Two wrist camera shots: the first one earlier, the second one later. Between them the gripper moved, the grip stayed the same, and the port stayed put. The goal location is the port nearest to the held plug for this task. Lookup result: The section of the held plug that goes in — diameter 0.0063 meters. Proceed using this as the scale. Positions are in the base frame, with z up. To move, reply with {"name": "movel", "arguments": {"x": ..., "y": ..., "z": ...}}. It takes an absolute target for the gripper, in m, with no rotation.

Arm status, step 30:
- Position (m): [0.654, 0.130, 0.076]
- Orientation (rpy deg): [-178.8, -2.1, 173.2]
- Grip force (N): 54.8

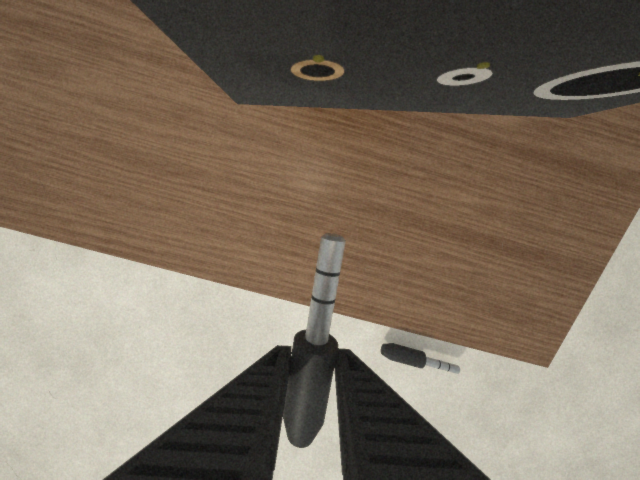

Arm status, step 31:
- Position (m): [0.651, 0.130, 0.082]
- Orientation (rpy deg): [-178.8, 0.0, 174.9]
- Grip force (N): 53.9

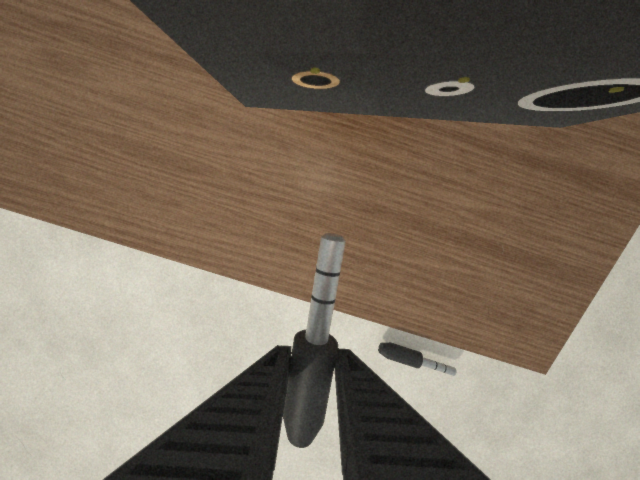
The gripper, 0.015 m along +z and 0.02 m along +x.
{"name": "movel", "arguments": {"x": 0.671, "y": 0.130, "z": 0.097}}
